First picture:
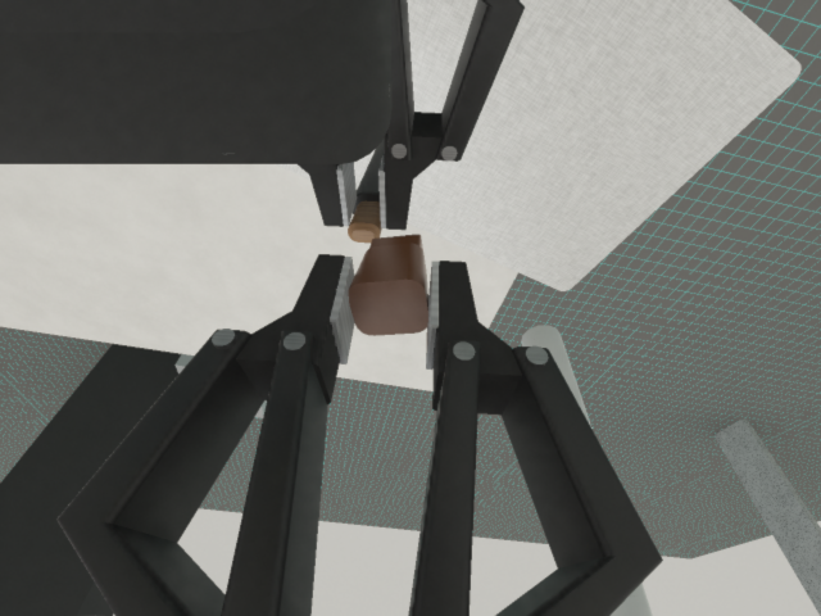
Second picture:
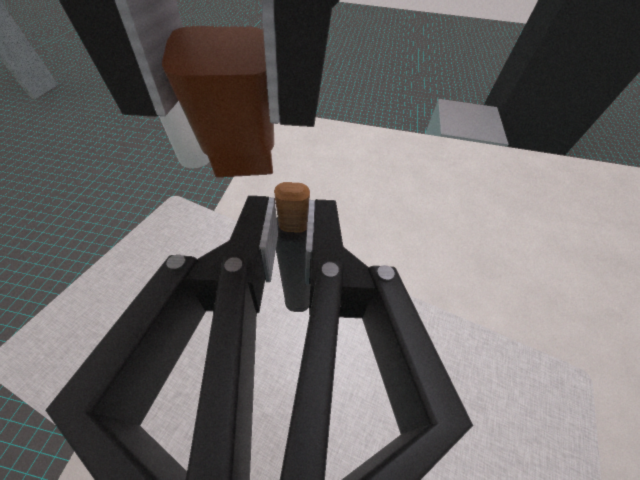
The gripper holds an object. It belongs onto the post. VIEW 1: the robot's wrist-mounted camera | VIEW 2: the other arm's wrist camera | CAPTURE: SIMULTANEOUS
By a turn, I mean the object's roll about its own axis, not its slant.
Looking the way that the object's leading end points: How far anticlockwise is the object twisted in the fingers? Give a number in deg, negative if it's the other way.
10.1
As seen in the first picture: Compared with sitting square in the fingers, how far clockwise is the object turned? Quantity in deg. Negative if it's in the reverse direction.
-10.1
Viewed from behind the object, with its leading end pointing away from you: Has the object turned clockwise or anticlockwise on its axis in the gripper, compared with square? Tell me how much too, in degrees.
10.1° anticlockwise
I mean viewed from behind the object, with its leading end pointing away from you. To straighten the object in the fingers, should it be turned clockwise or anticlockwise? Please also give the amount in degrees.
10.1° clockwise
